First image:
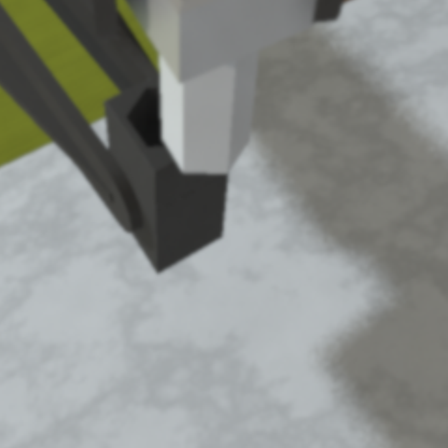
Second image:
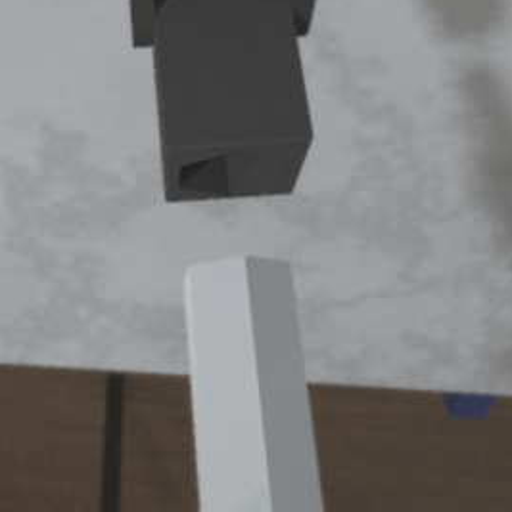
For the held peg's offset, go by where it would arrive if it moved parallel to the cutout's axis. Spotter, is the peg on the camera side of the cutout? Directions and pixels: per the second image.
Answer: No

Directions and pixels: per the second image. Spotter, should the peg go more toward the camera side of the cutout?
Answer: Yes

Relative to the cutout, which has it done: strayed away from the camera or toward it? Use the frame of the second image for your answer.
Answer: away

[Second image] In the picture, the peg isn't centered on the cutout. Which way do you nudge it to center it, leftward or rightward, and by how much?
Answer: Rightward, 1.3 mm

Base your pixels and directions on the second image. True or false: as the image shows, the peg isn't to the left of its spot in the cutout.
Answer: False

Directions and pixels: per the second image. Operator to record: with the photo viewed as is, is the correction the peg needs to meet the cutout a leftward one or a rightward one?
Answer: Rightward
